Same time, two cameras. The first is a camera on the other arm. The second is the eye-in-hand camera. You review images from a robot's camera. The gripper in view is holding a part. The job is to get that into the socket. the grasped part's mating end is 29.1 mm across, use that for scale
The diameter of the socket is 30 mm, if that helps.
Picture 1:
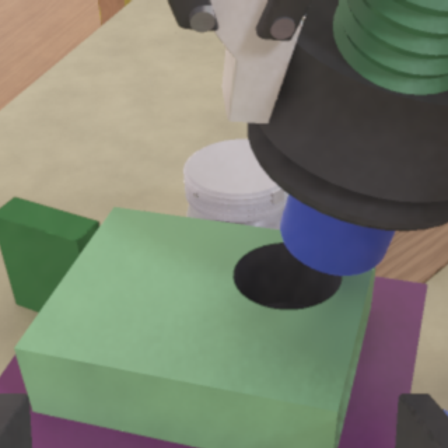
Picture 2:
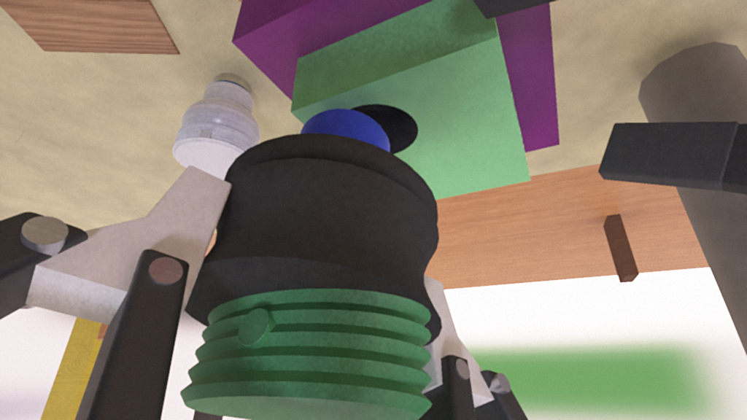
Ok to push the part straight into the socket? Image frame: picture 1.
Not yet. Swing the part's rear end 12 degrees left and 4 degrees to the far side, pivoting on its tip. Move the part 11 mm left and 4 mm to the near side. Then push it straight in.
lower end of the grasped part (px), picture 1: (331, 239)
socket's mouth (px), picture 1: (287, 274)
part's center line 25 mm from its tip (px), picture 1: (360, 162)
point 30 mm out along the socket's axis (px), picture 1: (290, 179)
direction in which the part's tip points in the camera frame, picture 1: [-0.16, 0.66, 0.74]
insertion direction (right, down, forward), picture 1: [0.04, 0.73, 0.68]
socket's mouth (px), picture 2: (375, 133)
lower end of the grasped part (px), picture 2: (345, 143)
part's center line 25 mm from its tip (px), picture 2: (333, 204)
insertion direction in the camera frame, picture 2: [0.00, -0.90, 0.44]
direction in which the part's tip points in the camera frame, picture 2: [0.08, -0.78, 0.62]
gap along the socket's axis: 10 mm
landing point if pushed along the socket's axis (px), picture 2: (346, 120)
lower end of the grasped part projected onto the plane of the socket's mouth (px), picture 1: (329, 268)
